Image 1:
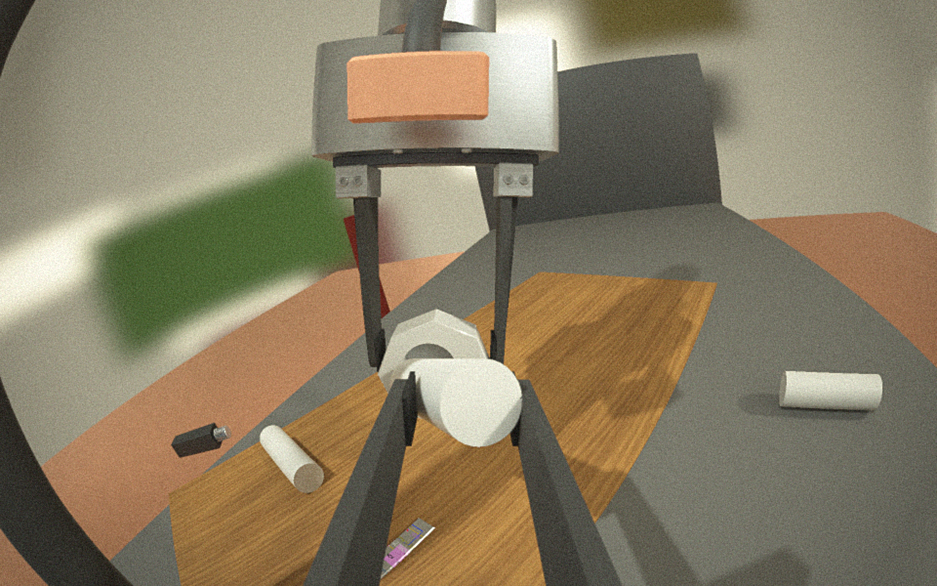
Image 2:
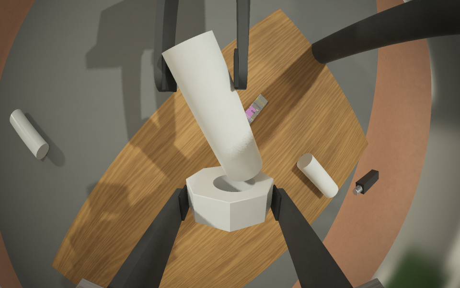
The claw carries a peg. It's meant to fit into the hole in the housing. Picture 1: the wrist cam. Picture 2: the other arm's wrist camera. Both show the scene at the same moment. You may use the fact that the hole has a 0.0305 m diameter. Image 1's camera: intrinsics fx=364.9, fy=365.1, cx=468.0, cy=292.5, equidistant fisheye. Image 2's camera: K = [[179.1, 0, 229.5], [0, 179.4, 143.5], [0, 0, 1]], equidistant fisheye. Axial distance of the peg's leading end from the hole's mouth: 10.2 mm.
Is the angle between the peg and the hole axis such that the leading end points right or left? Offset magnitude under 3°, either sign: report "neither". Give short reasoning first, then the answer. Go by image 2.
Leading end at [243, 166]
50 mm back along its center line: [216, 106]
If it were straight, that would be at [244, 95]
The difference has a component of 26.6 px left
At about 1.6 px/mm, that's 26.6 / 1.6 = 16.6 mm
Its rear end leans asin(16.6 / 50) = 19° that way, so its leading end points right
Final answer: Right
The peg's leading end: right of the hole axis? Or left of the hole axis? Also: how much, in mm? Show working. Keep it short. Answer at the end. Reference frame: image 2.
Leading end at [243, 166], hole at [234, 182]
Gap along the axis ≈ 10.2 mm
Pushed straight in, it lands at [243, 179]
Its miss has a component of 9.2 px right
Scale that way ≈ 1.37 px/mm
Offset = 9.2 / 1.37 = 6.7 mm
Final answer: Right, 6.7 mm
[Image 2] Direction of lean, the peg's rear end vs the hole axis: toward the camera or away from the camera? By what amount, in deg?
Toward, 25°
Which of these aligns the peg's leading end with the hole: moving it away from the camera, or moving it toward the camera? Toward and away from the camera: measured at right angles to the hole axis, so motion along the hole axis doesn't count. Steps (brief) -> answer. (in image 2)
Image 2: leading end at [243, 166], hole at [234, 182]
Image 1: leading end at [415, 384], hole at [429, 368]
Let g be the gap along the axis, d the offset away from image 2's camera, and s the offset to the right in image 2
s ≈ 6.7 mm
In image 2 it looks 11.3 mm out along the axis: 0.91 g + 0.42 d - 0.01 s = 11.3
In image 1 it looks 9.9 mm out along the axis: 0.44 g + 0.89 d + 0.14 s = 9.9
Solving: g = 10.2 mm, d = 5.0 mm
Final answer: Toward
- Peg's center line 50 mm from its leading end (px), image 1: [443, 392]
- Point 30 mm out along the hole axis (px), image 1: [424, 394]
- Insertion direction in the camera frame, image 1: [-0.02, -0.24, 0.97]
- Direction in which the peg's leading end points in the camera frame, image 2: [0.35, 0.75, 0.56]
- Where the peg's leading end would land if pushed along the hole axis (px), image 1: [417, 375]
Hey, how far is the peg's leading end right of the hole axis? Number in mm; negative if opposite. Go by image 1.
-5.7
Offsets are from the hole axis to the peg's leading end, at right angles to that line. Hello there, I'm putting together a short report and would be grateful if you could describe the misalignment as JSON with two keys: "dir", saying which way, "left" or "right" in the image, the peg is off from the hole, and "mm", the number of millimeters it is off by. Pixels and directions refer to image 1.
{"dir": "left", "mm": 5.7}
